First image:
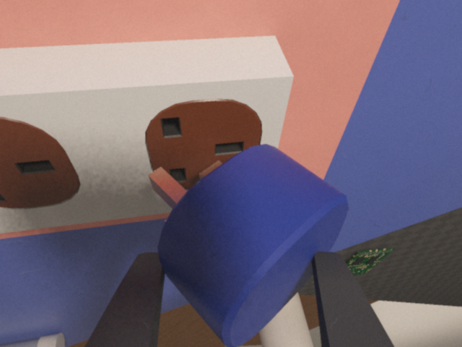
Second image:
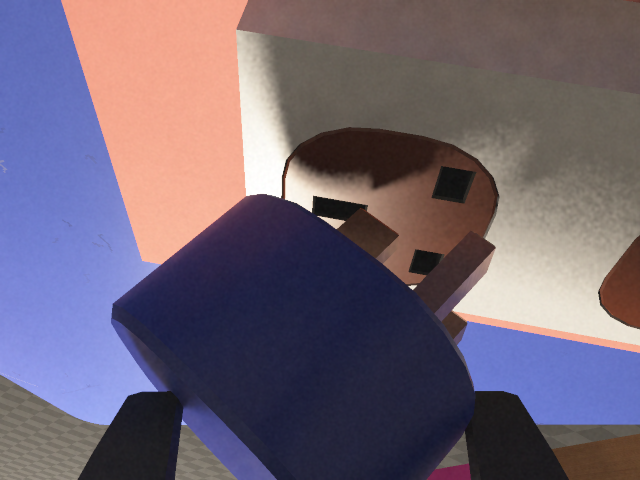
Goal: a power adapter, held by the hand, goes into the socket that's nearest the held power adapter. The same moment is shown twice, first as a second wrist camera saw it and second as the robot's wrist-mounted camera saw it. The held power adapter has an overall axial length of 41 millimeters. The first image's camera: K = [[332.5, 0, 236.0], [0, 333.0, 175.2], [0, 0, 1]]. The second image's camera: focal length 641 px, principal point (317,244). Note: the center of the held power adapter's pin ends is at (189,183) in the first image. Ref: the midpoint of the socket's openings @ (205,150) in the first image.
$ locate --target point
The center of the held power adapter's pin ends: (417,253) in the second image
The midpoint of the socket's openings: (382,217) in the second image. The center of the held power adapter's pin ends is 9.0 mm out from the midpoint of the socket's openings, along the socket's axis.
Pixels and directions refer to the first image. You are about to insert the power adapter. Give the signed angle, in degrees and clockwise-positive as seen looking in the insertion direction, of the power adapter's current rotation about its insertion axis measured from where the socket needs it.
-4°

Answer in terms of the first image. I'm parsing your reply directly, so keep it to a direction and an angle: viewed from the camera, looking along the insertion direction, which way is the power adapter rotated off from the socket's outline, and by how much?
counterclockwise 4°

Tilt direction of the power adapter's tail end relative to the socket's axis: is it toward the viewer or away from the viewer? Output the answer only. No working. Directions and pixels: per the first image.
Toward

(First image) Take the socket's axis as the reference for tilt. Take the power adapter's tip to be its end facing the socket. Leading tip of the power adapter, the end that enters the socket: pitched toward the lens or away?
Away

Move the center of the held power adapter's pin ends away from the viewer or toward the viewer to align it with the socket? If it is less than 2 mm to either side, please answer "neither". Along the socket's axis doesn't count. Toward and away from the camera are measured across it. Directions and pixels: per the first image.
Toward

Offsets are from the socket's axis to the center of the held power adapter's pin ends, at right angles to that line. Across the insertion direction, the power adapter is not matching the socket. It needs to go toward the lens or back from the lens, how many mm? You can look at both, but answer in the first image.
Toward the lens, 3.8 mm.

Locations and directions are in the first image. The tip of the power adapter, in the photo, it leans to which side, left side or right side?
left

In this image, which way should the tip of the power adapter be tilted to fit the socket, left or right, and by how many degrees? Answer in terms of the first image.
Right, 33 degrees
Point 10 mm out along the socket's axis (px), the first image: (209,175)
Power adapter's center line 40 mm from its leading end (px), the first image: (289,274)
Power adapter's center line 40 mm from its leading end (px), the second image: (227,442)
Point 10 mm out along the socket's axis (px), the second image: (375,266)
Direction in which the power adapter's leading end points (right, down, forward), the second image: [0.69, -0.62, 0.38]
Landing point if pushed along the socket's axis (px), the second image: (422,209)
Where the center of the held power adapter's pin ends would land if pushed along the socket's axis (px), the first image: (187,161)

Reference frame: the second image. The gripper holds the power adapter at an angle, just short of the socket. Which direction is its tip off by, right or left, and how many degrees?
Right, 33 degrees

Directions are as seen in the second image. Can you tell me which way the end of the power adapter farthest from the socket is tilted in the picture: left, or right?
Left
